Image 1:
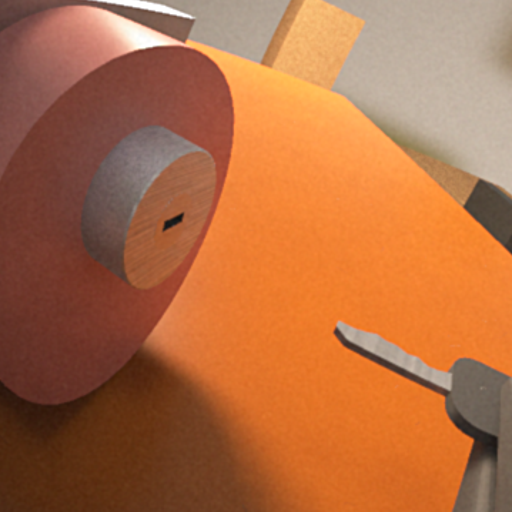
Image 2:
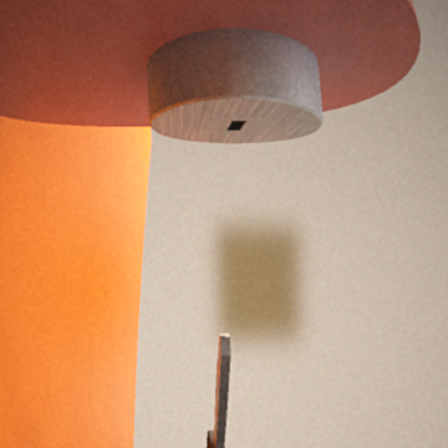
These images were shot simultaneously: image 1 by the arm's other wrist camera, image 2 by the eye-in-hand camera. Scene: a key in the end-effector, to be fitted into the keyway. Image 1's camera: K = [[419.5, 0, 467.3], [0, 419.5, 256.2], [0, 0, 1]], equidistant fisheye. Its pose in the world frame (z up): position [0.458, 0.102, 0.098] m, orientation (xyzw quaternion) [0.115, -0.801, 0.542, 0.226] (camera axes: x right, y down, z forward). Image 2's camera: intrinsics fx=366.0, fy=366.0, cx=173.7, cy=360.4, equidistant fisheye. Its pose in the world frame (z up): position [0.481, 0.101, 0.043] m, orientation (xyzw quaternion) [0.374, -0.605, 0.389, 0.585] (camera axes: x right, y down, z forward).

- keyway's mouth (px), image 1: (173, 221)
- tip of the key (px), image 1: (335, 326)
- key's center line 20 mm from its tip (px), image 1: (427, 373)
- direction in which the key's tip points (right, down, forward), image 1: [-0.86, -0.48, -0.18]
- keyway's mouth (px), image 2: (236, 125)
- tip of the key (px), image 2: (224, 334)
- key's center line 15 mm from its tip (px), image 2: (220, 405)
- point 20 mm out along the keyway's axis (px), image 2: (239, 232)
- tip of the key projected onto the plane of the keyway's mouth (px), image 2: (220, 125)
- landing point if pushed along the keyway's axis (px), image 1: (171, 233)

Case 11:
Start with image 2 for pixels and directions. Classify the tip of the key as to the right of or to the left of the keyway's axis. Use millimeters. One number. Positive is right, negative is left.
-2.8

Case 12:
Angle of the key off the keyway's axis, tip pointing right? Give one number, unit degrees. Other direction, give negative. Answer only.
2

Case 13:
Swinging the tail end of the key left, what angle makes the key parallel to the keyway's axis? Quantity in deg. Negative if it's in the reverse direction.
-2

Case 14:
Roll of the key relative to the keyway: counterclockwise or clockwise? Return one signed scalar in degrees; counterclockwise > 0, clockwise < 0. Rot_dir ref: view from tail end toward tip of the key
0

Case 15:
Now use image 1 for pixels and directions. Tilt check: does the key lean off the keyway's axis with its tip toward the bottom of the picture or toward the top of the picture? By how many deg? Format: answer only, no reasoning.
2 degrees up

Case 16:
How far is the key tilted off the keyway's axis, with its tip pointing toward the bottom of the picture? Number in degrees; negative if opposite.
-2
